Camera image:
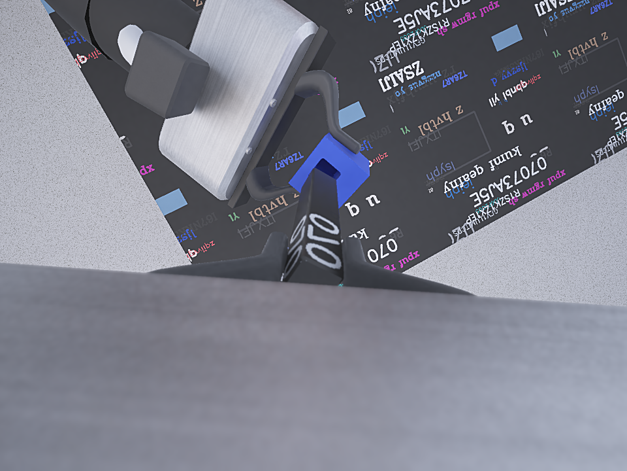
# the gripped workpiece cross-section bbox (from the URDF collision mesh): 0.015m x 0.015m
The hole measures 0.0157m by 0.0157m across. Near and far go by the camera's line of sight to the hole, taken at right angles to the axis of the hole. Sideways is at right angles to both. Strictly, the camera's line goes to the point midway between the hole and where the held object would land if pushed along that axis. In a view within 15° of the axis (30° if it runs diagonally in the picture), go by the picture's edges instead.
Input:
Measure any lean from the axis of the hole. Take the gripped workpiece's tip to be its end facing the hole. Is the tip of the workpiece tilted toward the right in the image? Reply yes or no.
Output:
no
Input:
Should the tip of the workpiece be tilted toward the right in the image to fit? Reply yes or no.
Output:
yes
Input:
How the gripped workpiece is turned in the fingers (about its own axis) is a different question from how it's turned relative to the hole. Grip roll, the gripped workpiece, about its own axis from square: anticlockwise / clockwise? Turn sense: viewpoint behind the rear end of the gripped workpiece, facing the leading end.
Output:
clockwise
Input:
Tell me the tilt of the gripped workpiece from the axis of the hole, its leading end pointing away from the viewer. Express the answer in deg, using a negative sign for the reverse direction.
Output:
-1
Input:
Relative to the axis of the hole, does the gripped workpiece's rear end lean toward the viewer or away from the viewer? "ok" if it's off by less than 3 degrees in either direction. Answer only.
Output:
ok
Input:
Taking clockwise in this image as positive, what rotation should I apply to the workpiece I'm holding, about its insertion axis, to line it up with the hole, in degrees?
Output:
+8°
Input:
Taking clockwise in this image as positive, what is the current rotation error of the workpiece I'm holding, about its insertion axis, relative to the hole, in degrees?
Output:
-8°
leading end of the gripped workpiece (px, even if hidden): (318, 184)
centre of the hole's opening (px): (324, 175)
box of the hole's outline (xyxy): [307, 157, 341, 192]
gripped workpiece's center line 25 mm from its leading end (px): (317, 203)
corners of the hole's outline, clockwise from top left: (322, 157), (341, 173), (325, 192), (307, 176)
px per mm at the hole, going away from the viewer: 1.6
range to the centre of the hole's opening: 18.1 cm
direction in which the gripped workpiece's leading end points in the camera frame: [0.04, -0.52, 0.86]
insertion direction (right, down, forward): [0.17, -0.42, 0.89]
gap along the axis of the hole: 22.9 mm
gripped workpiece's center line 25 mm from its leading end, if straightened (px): (310, 198)
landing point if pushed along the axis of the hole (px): (324, 175)
